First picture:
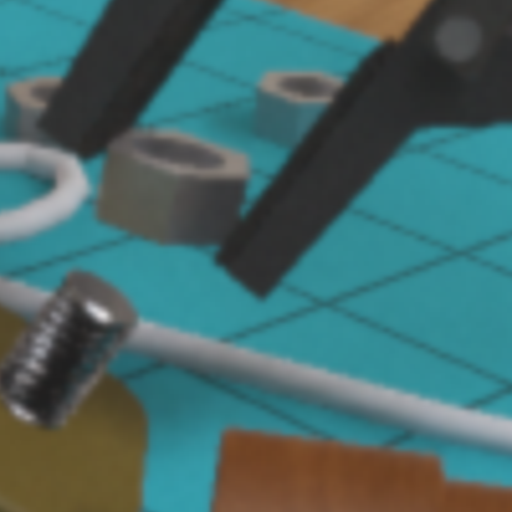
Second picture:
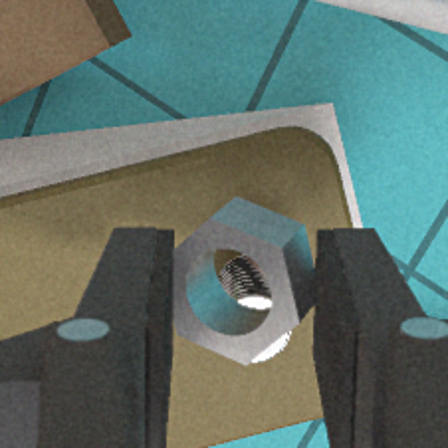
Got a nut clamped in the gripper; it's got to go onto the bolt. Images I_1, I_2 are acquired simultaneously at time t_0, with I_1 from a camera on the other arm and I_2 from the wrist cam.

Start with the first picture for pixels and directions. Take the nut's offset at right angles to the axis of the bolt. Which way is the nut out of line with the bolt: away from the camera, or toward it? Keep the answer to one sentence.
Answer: It is out of line away from the camera.
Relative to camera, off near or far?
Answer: Far
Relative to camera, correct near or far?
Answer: Near
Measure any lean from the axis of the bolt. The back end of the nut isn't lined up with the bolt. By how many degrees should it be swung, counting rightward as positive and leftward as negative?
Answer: +23°
